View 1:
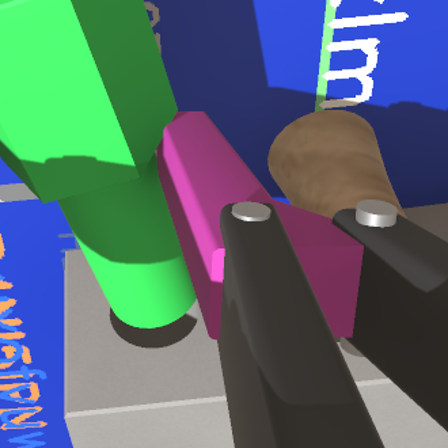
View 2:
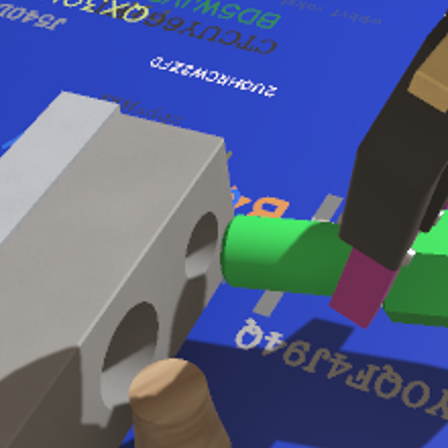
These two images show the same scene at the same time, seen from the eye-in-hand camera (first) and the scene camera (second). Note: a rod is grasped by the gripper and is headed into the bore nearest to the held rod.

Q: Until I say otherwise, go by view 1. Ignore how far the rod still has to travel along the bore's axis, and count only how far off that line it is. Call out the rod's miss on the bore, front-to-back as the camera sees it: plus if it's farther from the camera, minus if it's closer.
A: -3.3 mm

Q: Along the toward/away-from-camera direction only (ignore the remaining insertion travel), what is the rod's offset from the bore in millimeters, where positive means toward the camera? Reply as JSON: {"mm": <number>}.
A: {"mm": 3.3}

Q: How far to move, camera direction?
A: 3.3 mm away from the camera.

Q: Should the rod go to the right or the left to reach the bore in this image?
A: The left

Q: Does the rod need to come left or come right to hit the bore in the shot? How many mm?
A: Left, 1.2 mm

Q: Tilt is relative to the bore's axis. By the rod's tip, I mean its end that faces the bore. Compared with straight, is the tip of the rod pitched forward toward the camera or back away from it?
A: The tip is pitched back away from the camera.

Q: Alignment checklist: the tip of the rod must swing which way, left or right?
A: left

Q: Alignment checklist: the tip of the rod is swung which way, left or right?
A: right

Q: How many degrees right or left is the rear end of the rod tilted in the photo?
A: 10° left.
